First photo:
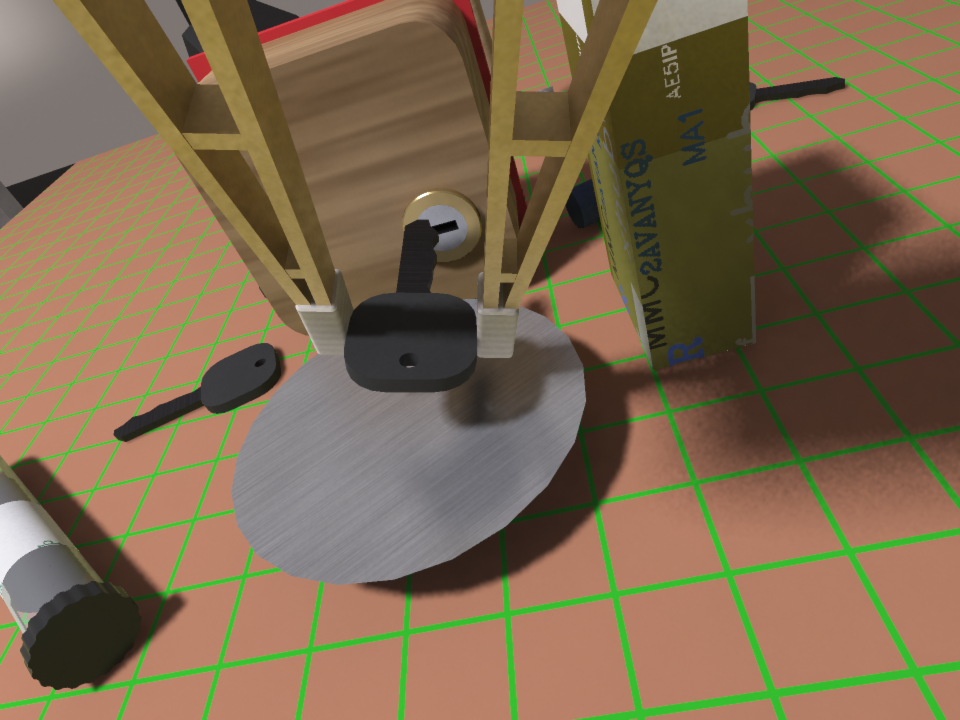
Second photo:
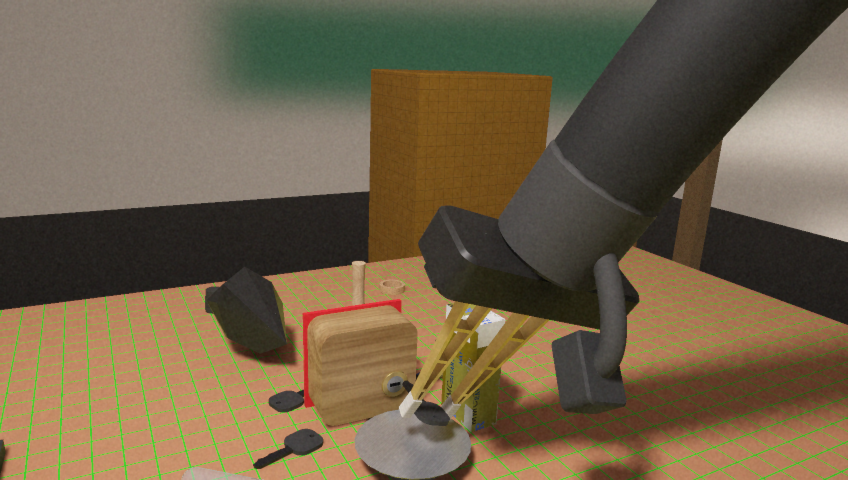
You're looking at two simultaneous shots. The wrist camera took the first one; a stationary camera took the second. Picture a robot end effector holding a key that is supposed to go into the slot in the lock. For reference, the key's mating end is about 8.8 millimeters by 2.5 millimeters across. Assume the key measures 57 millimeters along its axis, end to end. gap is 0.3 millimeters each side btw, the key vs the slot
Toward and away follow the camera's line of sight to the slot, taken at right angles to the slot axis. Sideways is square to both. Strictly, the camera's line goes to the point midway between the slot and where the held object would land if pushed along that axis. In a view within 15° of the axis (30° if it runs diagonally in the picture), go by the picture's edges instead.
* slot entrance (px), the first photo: (441, 228)
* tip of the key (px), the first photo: (423, 223)
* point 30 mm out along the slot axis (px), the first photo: (436, 287)
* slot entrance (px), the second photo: (395, 384)
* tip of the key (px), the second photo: (405, 381)
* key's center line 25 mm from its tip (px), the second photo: (419, 399)
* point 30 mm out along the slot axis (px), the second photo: (410, 402)
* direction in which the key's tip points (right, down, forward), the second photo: [-0.42, -0.34, 0.84]
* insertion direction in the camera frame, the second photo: [-0.43, -0.28, 0.86]
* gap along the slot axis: 18.9 mm
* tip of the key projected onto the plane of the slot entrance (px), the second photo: (396, 370)
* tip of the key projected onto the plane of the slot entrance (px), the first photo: (428, 190)
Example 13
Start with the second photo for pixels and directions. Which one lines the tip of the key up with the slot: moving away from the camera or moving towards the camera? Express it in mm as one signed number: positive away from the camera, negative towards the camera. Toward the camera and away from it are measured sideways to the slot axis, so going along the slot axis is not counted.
9.6
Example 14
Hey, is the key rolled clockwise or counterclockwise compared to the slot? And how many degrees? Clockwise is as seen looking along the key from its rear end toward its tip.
clockwise, 18.1°
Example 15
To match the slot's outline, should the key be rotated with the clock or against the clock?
against
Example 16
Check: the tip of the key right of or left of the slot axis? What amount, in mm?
right, 7.6 mm
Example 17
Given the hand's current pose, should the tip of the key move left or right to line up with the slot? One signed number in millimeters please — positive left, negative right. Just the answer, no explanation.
7.6
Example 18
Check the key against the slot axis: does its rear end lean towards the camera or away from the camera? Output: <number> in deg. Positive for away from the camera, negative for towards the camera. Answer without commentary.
2.8
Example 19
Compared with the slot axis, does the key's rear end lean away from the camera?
yes
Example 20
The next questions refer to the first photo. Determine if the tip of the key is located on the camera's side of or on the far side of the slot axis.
camera's side
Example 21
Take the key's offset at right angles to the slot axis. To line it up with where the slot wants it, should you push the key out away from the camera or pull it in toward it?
Push out
